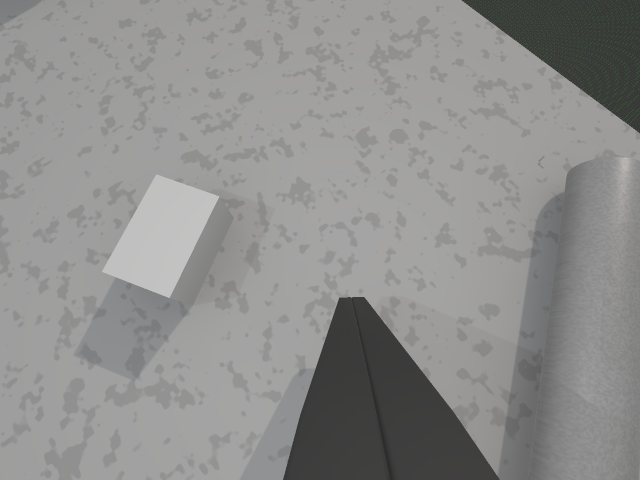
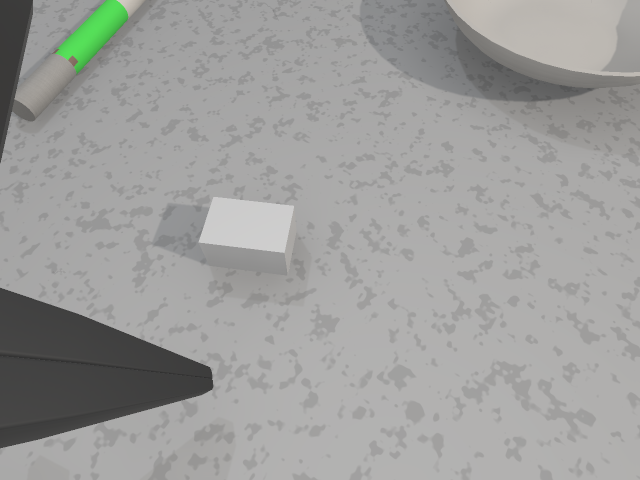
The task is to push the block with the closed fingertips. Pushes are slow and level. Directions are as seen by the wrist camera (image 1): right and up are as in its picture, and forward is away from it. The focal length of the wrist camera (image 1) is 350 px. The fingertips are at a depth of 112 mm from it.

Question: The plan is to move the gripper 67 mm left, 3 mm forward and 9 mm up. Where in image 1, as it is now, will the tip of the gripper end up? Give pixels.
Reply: (146, 274)

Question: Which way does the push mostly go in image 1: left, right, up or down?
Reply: left

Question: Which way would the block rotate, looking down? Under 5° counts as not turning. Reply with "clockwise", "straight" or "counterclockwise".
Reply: clockwise
